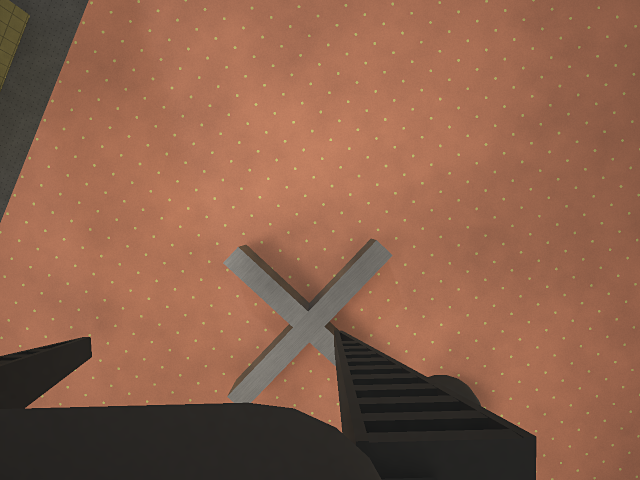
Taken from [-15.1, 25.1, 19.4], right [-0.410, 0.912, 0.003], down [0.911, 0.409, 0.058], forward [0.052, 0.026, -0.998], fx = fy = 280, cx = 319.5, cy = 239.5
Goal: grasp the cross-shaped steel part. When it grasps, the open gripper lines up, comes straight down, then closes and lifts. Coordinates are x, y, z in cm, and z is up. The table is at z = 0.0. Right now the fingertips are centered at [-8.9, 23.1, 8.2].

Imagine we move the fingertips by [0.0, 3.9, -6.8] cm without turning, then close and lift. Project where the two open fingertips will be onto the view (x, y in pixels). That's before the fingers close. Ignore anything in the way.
[232, 325] and [383, 321]

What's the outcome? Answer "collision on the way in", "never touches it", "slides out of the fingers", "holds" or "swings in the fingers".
holds

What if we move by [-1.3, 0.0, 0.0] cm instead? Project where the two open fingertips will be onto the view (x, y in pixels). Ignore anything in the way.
[102, 318] and [347, 311]

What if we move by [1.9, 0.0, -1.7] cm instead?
[106, 366] and [315, 360]

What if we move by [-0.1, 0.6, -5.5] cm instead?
[174, 309] and [338, 305]

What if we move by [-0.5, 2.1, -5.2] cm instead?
[198, 315] and [365, 310]

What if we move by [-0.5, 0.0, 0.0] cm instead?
[95, 335] and [339, 329]

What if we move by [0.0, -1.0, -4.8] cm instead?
[142, 303] and [313, 298]

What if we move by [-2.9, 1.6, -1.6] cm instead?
[175, 289] and [390, 284]

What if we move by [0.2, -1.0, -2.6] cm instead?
[113, 320] and [312, 315]
